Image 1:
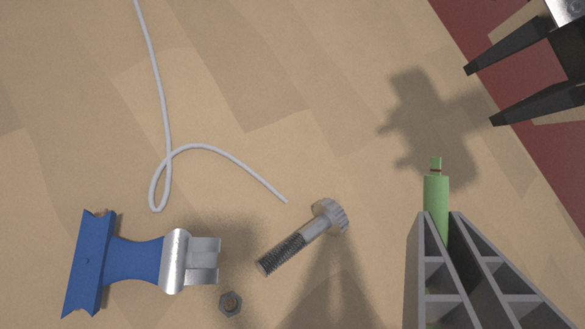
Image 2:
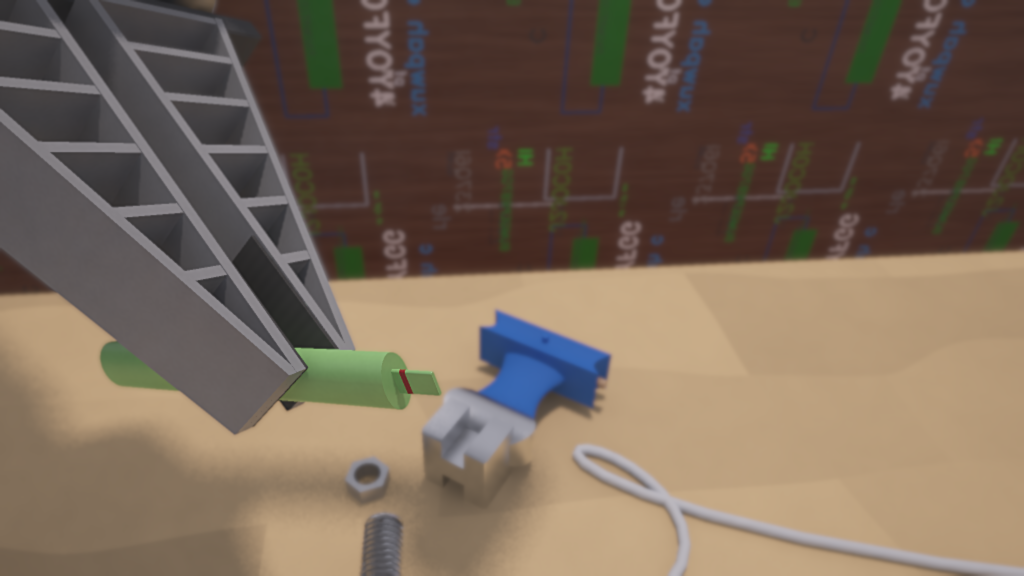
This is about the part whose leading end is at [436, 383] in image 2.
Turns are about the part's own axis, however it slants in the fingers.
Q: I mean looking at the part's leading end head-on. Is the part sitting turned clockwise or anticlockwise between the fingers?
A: Anticlockwise
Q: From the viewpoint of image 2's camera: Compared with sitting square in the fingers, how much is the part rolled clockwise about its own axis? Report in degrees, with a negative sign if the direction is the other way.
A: -24
